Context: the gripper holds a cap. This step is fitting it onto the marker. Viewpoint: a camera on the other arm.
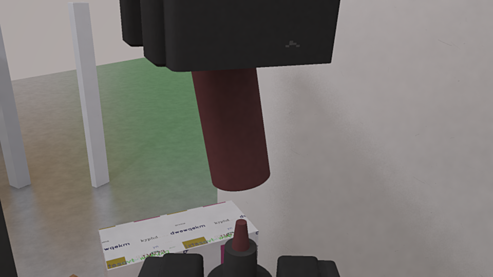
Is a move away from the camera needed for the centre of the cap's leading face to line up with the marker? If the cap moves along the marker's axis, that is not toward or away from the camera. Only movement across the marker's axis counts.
yes
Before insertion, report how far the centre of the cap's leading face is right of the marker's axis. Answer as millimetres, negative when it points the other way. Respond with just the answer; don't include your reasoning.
-0.2
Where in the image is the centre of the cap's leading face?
(241, 178)
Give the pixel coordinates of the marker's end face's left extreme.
(235, 221)
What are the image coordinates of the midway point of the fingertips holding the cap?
(214, 49)
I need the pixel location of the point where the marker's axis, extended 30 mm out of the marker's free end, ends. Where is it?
(244, 75)
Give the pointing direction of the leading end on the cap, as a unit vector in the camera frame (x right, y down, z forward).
[0.14, 0.93, 0.33]
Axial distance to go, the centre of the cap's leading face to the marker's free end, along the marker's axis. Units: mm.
10.7 mm
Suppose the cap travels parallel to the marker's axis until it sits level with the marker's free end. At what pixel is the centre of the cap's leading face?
(240, 226)
